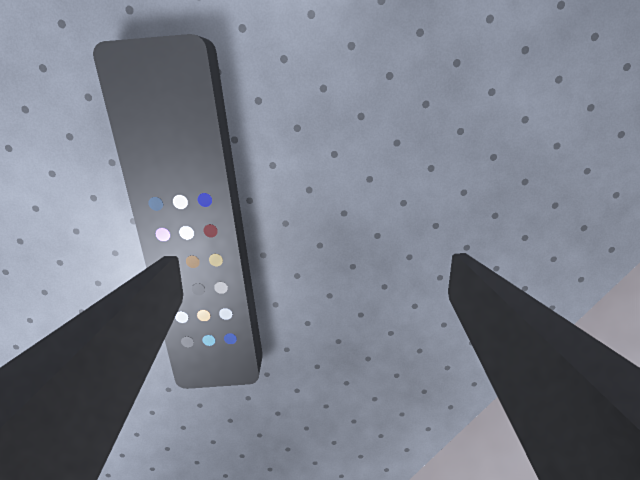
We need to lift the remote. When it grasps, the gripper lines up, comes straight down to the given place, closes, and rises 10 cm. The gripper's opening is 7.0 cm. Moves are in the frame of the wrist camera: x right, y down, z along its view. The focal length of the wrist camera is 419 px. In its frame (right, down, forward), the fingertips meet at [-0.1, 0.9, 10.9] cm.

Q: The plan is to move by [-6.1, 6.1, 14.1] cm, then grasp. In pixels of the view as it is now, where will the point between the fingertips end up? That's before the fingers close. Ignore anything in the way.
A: [216, 357]

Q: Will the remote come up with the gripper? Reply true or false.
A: true

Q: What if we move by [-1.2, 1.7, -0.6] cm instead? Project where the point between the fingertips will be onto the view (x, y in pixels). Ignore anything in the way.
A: [268, 346]

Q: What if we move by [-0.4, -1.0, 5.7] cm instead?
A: [307, 238]
